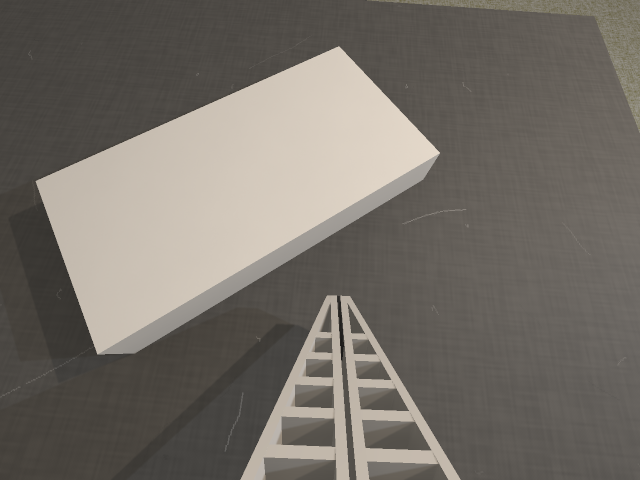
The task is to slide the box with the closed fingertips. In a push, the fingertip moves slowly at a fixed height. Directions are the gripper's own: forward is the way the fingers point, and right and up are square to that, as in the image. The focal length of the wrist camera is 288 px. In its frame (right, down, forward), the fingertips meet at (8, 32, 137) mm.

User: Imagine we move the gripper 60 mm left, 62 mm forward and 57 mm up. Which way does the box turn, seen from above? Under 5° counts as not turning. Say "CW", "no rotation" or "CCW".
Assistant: no rotation
